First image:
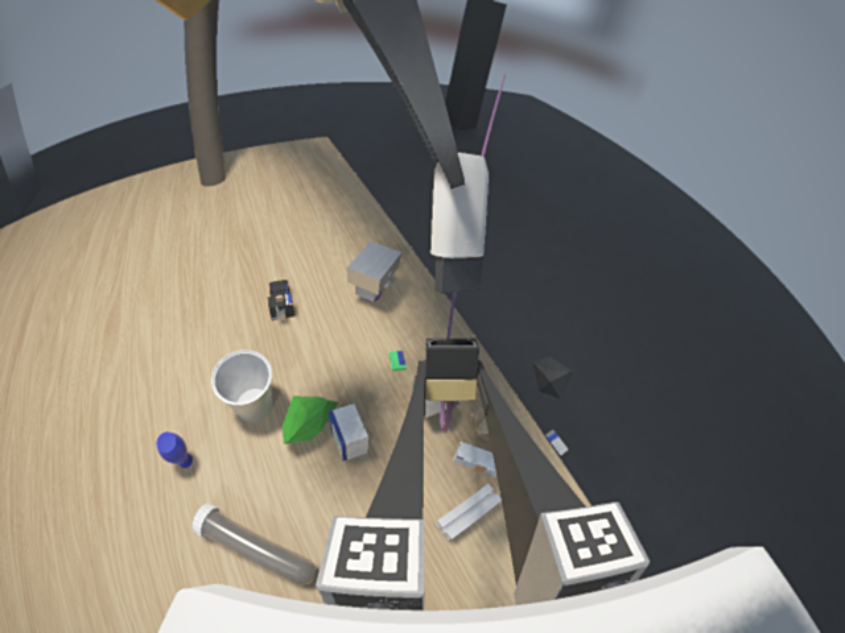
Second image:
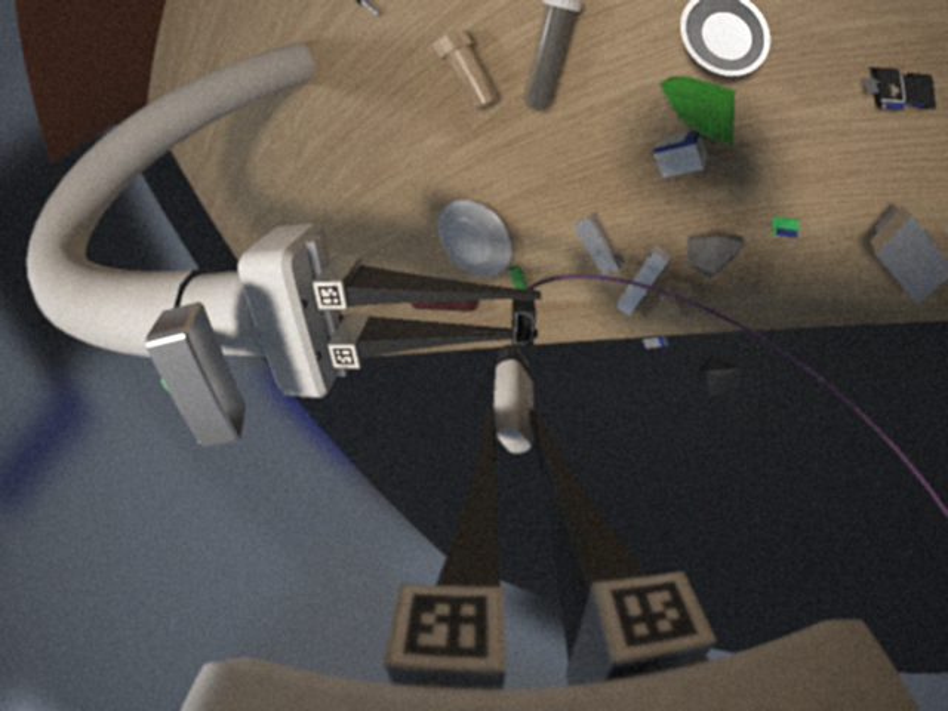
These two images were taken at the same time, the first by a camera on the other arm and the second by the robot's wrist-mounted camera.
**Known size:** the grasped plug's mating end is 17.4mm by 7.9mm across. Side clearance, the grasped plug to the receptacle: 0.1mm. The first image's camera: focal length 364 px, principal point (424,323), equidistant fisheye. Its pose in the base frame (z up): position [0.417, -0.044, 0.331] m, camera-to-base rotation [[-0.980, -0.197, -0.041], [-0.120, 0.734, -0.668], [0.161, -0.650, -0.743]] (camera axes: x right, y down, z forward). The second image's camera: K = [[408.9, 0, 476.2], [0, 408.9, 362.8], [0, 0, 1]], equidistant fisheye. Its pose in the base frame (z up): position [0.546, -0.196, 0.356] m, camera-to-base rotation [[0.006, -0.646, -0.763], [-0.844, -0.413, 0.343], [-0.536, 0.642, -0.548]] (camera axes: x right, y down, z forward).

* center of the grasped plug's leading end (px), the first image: (455,289)
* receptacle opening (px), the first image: (451,342)
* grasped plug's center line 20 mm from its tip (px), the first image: (458,235)
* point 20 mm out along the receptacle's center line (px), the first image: (452,294)
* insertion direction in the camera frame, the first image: [0.00, 0.95, 0.30]
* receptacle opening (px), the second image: (524,329)
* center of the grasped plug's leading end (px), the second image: (514,357)
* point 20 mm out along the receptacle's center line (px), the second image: (526,352)
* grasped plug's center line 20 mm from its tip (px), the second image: (514,387)
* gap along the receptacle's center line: 23.5 mm
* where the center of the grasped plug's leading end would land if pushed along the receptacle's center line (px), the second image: (513,329)
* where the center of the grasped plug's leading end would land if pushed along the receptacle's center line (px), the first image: (454,347)
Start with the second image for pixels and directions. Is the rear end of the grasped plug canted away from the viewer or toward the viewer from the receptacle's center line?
away
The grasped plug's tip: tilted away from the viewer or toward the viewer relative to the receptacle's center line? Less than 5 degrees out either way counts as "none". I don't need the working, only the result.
none
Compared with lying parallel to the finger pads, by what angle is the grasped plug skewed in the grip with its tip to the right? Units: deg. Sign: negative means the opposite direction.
+3.5
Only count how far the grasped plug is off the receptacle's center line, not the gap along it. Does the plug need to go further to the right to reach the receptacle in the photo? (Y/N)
Y
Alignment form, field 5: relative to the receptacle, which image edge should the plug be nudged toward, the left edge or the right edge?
Right edge
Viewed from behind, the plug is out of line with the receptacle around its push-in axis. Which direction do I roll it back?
Clockwise
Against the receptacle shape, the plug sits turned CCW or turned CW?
CCW
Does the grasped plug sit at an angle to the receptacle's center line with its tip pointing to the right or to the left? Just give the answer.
right
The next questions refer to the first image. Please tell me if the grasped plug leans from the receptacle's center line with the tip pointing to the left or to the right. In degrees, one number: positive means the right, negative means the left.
-2.5
